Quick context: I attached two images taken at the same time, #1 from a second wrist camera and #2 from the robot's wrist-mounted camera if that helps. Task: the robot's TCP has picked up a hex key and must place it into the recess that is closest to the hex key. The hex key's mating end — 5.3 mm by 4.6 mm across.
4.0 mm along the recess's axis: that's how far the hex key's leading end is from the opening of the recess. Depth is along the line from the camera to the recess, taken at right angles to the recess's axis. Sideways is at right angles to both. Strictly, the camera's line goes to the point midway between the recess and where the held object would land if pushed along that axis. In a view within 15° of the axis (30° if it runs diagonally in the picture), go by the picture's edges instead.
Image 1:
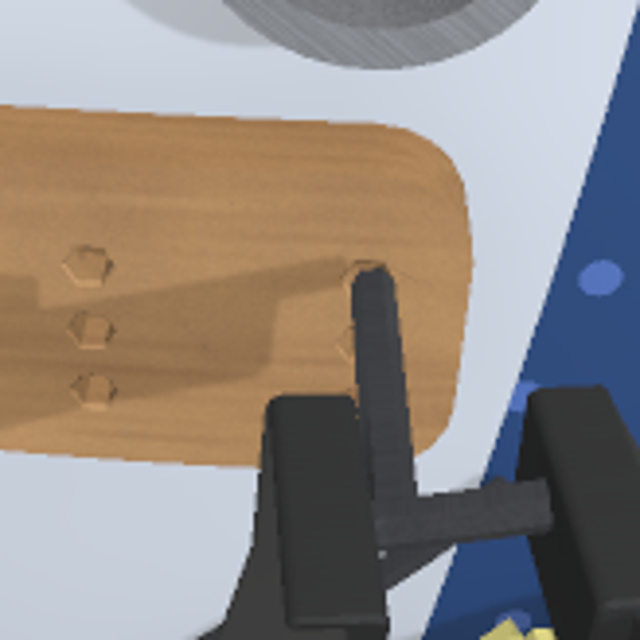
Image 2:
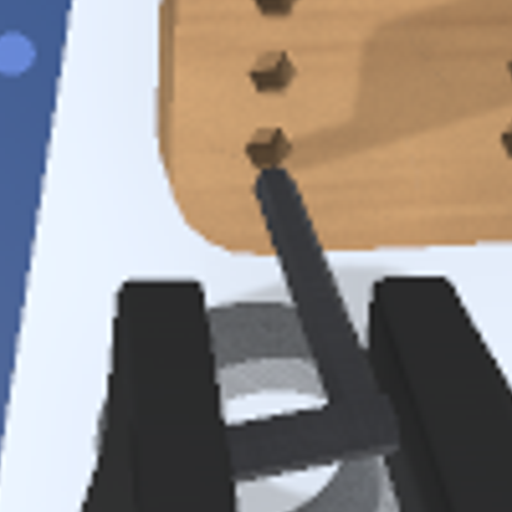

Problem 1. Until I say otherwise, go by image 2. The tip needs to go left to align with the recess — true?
No
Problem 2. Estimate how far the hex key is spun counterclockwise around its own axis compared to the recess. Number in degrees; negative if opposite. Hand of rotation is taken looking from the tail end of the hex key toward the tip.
10
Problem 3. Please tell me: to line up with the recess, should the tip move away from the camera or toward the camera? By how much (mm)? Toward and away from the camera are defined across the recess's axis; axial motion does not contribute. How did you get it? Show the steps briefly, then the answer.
Image 2: tip at x=272, y=182, recess at x=269, y=148
Image 1: tip at x=372, y=283, recess at x=367, y=279
Let g be the gap along the axis, d the offset away from image 2's camera, and s the offset to the right in image 2
s ≈ -1.5 mm
In image 2 it looks 3.9 mm out along the axis: 0.51 g + 0.86 d + 0.01 s = 3.9
In image 1 it looks 0.4 mm out along the axis: 0.6 g - 0.75 d + 0.28 s = 0.4
Solving: g = 4.1 mm, d = 2.1 mm
Answer: Toward, 2.1 mm
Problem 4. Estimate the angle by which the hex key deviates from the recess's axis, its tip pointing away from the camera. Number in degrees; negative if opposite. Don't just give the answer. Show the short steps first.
Tip at x=272, y=182
30 mm back along its center line: x=333, y=342
If it were straight, that would be at x=340, y=327
The difference has a component of 11.1 px away from the camera
At about 8.17 px/mm, that's 11.1 / 8.17 = 1.4 mm
Its tail end leans asin(1.4 / 30) = 3° that way, so its tip points toward the camera
Answer: -3
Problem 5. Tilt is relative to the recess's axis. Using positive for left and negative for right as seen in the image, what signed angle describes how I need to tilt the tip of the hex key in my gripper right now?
3°
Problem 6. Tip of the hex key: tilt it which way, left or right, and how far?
3° to the left
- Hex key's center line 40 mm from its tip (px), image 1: x=391, y=510
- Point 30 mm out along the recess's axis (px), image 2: x=335, y=282
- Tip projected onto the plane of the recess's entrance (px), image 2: x=265, y=166
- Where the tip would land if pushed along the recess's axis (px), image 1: x=371, y=263
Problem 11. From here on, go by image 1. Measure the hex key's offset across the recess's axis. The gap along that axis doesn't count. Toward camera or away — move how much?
2.5 mm away from the camera.
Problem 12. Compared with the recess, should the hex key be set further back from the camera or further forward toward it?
Further back
